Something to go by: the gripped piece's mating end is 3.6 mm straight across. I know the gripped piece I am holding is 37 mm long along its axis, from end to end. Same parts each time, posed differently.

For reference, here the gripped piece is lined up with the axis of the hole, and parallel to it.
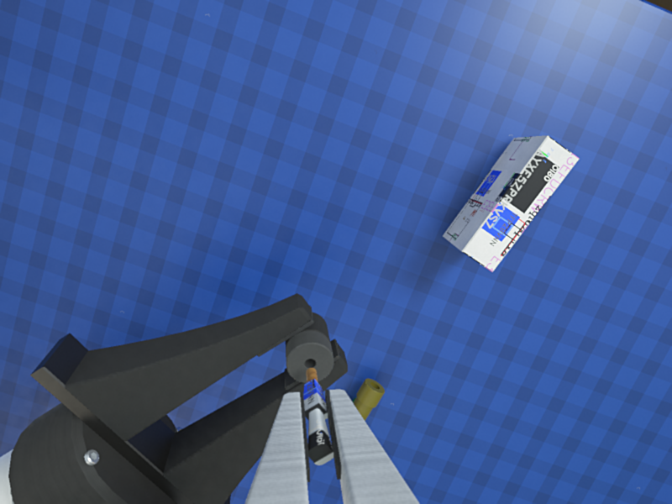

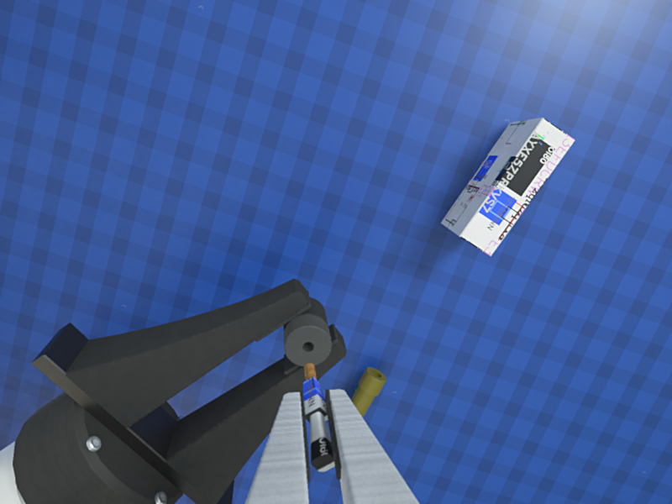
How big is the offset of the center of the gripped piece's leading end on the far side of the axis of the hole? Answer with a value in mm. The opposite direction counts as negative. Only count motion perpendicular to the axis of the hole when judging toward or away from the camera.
+2.9
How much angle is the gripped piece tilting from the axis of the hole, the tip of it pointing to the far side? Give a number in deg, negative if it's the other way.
-9.0
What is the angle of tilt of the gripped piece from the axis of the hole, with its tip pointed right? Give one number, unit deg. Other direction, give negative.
-1.8
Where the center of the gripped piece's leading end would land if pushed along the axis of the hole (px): (307, 354)

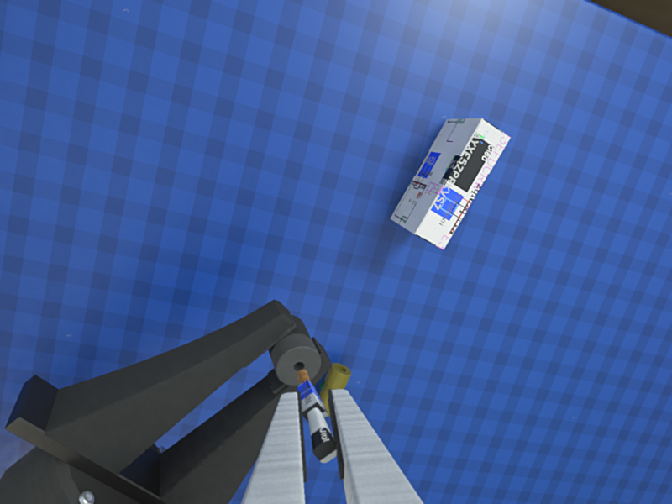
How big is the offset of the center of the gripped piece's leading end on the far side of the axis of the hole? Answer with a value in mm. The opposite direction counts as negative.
-3.7
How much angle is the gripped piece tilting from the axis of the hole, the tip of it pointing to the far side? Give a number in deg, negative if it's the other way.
+5.3
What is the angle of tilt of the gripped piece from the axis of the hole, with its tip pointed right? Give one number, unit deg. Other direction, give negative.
+3.0
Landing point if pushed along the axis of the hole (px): (296, 359)

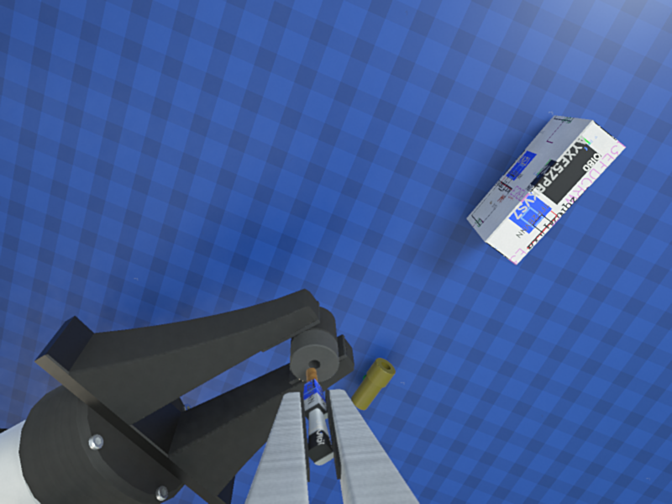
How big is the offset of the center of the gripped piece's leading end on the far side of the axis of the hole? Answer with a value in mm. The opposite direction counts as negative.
+2.8
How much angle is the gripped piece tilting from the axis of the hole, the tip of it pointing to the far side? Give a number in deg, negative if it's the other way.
+6.8
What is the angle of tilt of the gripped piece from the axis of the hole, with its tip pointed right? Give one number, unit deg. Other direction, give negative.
-3.8
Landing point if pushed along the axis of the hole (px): (311, 371)

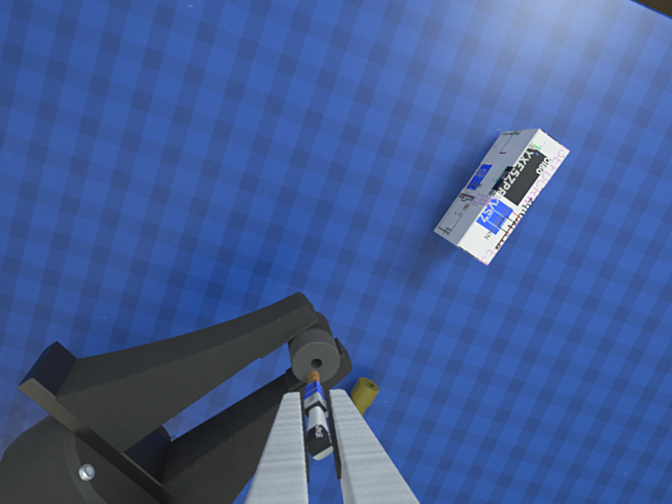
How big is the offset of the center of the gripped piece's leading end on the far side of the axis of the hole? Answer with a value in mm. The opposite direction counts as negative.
+4.0
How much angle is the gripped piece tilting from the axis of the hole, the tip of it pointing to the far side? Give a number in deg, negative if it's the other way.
+6.4
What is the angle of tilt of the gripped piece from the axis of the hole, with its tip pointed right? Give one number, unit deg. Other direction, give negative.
+4.4
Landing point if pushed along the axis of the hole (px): (313, 374)

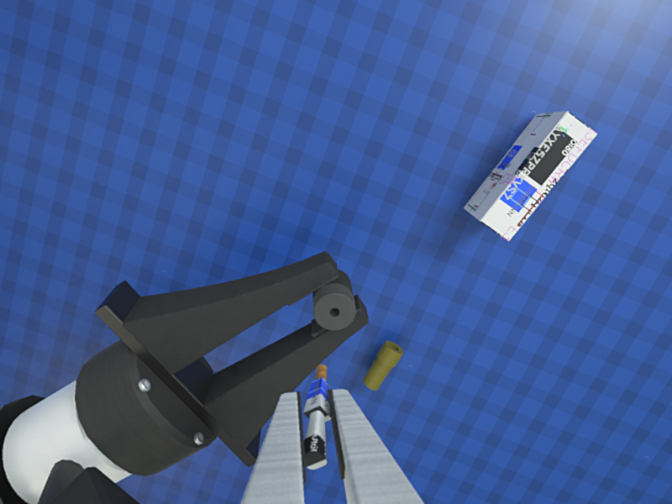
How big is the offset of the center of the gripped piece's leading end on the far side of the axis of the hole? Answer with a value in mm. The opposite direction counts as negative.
+4.6
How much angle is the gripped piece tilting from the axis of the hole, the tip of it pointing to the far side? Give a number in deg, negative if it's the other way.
-2.9
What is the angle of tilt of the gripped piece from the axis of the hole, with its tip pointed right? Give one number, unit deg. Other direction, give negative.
+5.3
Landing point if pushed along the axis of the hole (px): (319, 323)
